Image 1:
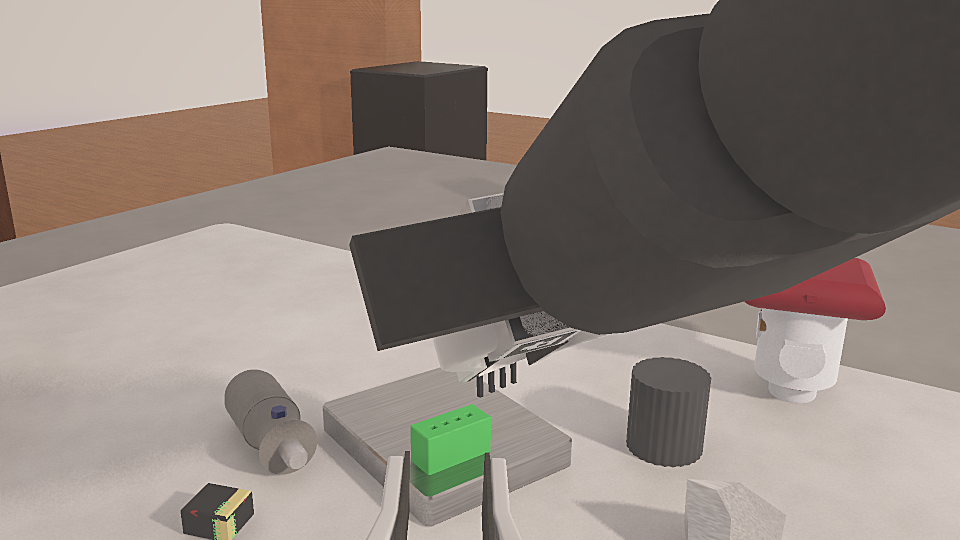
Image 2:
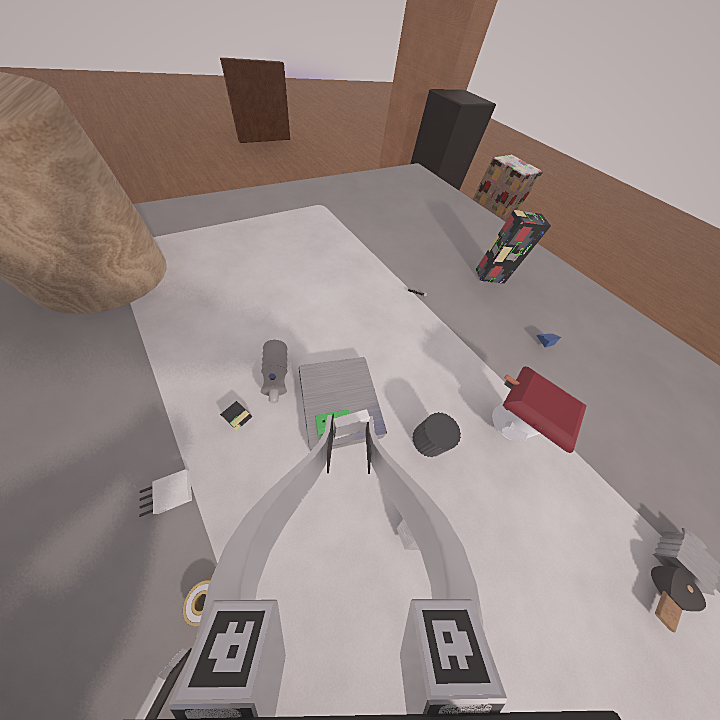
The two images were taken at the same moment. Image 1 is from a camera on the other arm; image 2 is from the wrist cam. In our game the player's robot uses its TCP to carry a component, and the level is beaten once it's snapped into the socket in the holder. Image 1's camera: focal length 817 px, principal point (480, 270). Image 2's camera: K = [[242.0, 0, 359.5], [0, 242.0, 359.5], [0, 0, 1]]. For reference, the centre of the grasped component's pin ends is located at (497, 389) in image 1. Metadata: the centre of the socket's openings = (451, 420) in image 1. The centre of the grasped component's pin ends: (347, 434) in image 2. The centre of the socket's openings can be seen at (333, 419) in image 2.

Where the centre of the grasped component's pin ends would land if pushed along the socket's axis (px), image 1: (496, 438)
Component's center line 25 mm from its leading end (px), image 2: (351, 421)

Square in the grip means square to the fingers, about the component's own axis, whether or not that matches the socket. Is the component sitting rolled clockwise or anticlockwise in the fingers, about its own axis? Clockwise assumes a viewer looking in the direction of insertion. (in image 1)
Anticlockwise

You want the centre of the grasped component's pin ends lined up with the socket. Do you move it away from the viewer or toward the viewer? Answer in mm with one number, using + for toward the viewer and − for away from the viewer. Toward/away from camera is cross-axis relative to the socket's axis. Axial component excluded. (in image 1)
-11.4

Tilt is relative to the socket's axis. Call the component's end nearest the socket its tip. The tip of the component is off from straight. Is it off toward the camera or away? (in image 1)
toward

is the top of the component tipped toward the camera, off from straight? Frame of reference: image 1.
no
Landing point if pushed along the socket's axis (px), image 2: (345, 440)

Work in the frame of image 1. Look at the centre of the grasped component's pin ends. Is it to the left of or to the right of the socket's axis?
Right
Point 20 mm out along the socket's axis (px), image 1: (451, 369)
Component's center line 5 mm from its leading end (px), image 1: (496, 375)
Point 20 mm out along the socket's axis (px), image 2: (334, 410)

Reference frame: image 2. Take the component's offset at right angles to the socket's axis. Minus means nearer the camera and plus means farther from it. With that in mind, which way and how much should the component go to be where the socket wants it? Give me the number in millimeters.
+14.5 mm

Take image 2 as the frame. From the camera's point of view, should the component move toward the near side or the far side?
Toward the far side.
